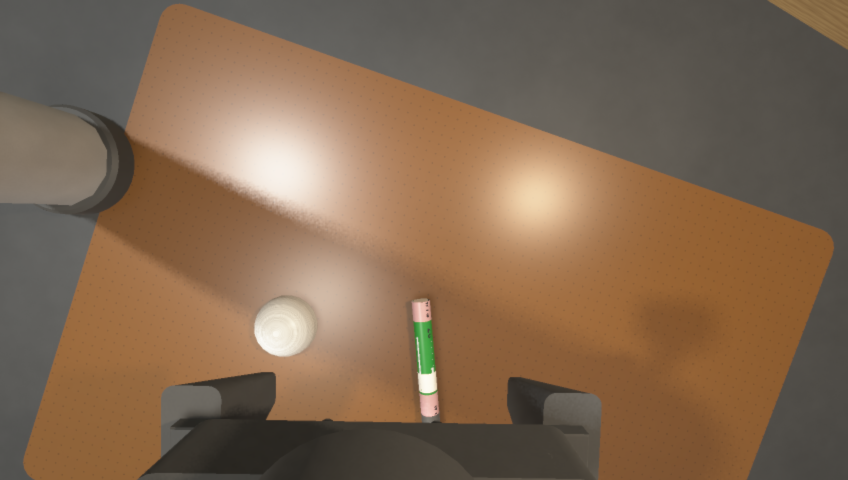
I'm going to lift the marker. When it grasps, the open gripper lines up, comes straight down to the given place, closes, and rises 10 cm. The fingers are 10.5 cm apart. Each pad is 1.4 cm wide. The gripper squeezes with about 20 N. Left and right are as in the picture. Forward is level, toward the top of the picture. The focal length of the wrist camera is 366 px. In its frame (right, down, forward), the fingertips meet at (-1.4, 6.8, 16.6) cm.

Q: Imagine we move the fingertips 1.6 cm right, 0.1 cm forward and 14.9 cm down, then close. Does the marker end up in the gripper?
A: No

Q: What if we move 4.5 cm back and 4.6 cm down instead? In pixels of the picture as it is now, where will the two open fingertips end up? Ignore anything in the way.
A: (307, 427) and (487, 430)

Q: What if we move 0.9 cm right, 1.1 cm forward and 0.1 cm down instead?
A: (297, 363) and (527, 368)

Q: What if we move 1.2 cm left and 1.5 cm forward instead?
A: (248, 354) and (481, 359)

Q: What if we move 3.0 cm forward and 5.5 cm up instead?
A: (203, 371) and (552, 378)

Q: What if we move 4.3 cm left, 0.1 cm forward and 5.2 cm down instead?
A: (235, 347) and (413, 350)

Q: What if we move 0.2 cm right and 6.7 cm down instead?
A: (319, 341) and (483, 345)

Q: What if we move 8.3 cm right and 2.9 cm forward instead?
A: (458, 323) and (687, 328)

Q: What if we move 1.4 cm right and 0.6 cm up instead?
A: (302, 393) and (541, 398)
